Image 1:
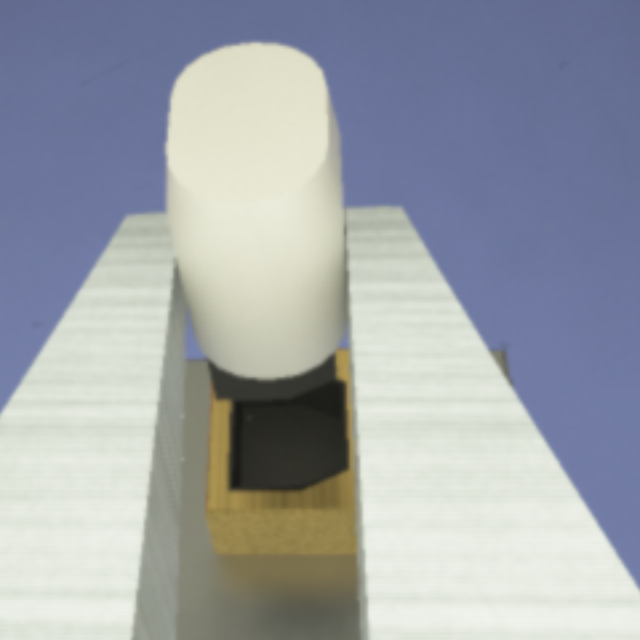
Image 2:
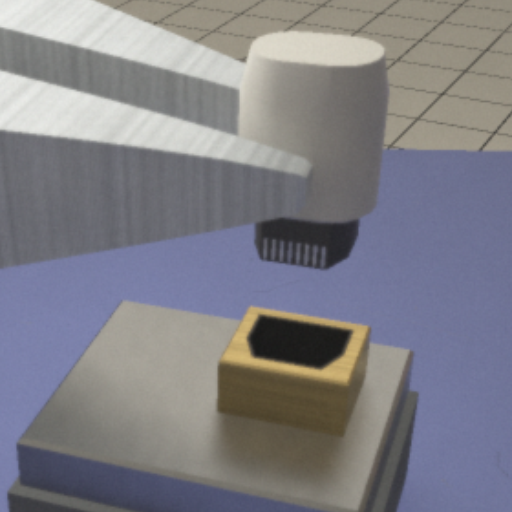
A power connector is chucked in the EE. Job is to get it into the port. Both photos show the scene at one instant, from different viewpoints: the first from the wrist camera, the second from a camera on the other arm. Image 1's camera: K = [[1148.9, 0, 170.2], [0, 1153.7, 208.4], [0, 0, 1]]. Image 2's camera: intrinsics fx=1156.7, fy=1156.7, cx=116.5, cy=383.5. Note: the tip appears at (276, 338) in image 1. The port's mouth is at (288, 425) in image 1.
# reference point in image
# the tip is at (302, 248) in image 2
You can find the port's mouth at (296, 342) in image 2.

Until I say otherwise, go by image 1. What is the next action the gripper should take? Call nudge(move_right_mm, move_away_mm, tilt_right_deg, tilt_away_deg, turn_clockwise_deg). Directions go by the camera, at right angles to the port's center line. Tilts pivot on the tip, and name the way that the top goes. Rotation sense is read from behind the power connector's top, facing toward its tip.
nudge(0.0, 0.1, 0, 0, 0)

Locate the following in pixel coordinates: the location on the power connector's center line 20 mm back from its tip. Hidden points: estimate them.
(259, 212)

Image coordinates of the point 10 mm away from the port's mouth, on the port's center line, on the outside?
(281, 378)

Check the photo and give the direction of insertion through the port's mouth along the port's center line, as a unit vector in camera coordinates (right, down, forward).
[0.15, 0.66, 0.74]

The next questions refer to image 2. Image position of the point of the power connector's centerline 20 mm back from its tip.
(311, 128)

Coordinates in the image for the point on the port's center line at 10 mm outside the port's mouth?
(300, 290)

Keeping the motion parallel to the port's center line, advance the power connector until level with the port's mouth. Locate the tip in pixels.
(295, 342)

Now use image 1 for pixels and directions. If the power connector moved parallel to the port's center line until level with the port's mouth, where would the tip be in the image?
(288, 426)
